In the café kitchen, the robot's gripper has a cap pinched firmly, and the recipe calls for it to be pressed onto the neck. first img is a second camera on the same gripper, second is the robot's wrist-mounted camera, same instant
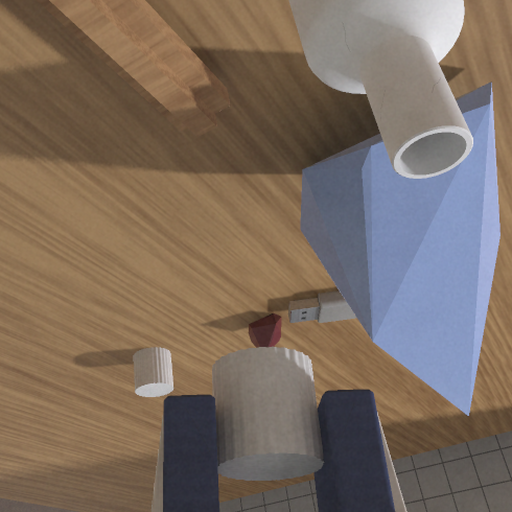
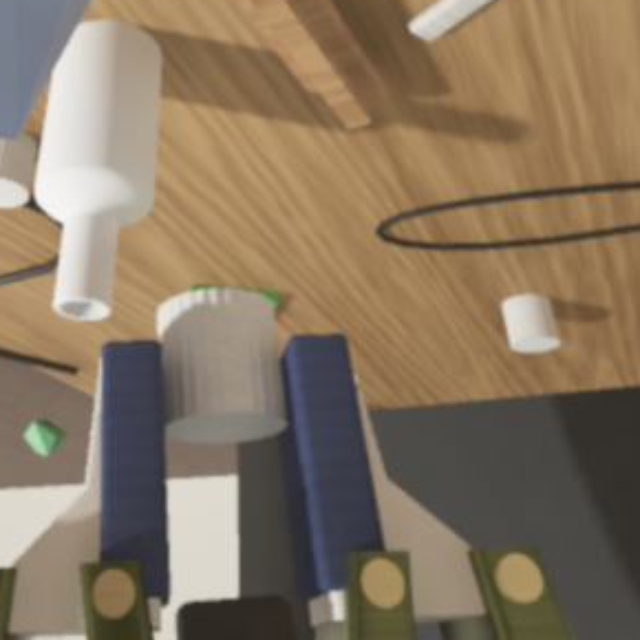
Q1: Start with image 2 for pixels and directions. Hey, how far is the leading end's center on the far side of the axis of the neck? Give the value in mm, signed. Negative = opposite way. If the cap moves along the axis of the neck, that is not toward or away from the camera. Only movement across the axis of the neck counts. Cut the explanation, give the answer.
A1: -38.4
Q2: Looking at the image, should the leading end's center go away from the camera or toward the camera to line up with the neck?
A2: away
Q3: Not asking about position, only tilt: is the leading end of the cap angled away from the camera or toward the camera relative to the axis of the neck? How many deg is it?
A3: 0 degrees
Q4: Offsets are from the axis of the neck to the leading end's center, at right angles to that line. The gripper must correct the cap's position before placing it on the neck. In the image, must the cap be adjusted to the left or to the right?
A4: To the left
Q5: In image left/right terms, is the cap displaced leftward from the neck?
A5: No
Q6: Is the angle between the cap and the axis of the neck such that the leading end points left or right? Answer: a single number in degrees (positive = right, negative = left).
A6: -5
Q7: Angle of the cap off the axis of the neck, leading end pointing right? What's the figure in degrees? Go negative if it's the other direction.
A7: -5
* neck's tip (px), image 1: [432, 154]
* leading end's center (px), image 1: [261, 366]
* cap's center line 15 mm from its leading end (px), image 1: [269, 457]
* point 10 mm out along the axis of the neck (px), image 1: [456, 212]
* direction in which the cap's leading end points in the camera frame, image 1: [-0.03, -0.81, 0.59]
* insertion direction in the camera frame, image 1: [-0.11, -0.80, 0.58]
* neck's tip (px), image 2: [82, 309]
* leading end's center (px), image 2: [215, 311]
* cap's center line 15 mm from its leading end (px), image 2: [223, 416]
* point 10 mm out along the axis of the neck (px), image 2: [76, 359]
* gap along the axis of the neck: 13.6 mm
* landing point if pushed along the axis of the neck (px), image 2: [215, 228]
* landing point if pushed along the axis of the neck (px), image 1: [249, 296]
